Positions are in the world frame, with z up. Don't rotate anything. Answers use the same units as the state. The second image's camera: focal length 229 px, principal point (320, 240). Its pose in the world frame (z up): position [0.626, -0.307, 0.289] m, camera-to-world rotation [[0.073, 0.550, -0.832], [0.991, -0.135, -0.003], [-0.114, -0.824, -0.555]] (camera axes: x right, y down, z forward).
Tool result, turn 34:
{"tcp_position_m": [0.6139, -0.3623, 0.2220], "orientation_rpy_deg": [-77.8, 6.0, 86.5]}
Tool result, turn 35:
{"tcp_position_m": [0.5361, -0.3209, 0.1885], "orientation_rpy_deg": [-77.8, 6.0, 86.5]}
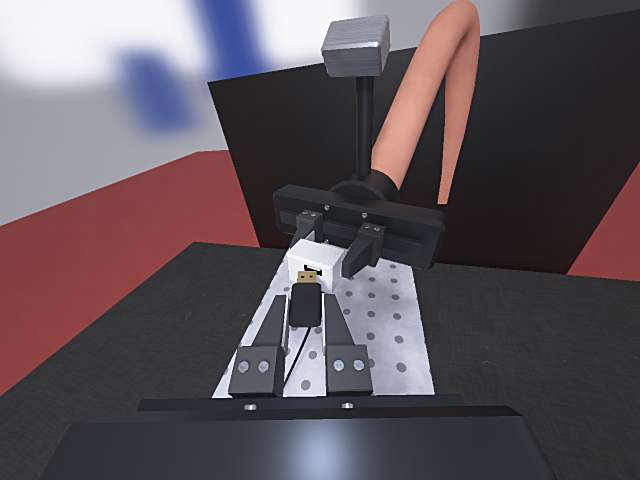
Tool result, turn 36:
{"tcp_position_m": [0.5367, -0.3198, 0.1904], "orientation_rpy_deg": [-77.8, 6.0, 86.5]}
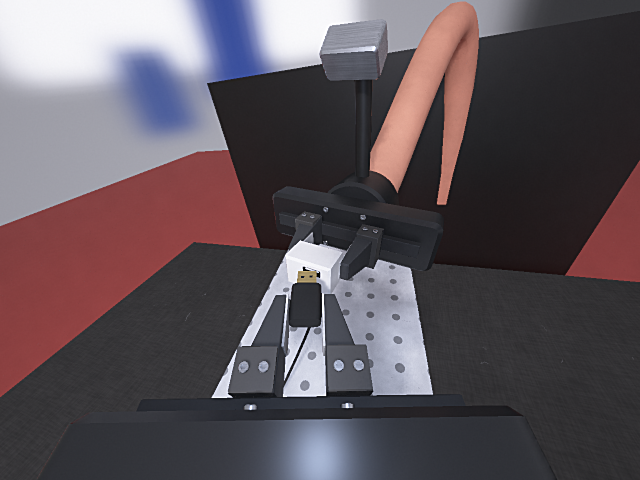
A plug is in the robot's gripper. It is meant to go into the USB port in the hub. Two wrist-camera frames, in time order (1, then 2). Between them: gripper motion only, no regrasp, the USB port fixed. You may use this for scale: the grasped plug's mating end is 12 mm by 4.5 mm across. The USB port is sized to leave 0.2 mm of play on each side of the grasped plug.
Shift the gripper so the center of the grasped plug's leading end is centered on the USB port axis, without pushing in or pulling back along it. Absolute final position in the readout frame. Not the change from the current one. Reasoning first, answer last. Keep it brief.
Now at [0.5367, -0.3198, 0.1904]
Move by [0.0007, 0.0012, -0.0007]
x: 0.5367 + 0.0007 = 0.5374
y: -0.3198 + 0.0012 = -0.3186
z: 0.1904 - 0.0007 = 0.1897
So: [0.5374, -0.3186, 0.1897]
